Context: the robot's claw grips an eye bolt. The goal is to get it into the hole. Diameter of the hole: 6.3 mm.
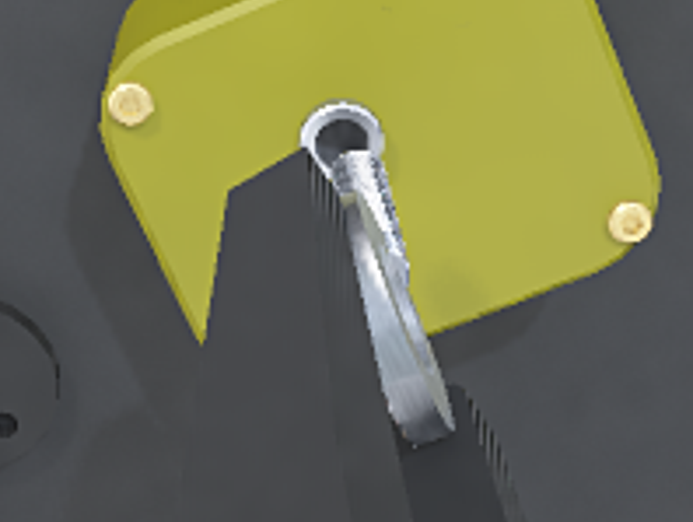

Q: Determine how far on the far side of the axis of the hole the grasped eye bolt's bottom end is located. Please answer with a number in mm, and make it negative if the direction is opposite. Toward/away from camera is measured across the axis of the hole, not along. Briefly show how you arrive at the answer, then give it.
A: Leading end at (357, 174), hole at (342, 144)
Gap along the axis ≈ 9.6 mm
Pushed straight in, it lands at (350, 141)
Its miss has a component of 1.6 px toward the camera
Scale that way ≈ 8.34 px/mm
Offset = 1.6 / 8.34 = 0.2 mm
Final answer: -0.2
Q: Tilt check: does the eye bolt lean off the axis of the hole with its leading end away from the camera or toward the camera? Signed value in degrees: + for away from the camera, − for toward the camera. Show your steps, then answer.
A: If it were straight, the eye bolt would be seen about 23° from end-on
It's seen about 23° from end-on
Its tail end leans 23 - 23 = 0°
Final answer: 0
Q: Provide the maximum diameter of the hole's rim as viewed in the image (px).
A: 56 px
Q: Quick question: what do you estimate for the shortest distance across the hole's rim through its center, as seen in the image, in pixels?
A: 52 px
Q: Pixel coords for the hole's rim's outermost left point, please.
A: (314, 150)
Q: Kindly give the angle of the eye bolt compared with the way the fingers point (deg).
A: 0°
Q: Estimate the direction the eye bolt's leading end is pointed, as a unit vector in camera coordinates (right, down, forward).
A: [0.01, -0.27, 0.96]
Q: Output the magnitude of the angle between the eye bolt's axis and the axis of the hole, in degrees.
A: 0°
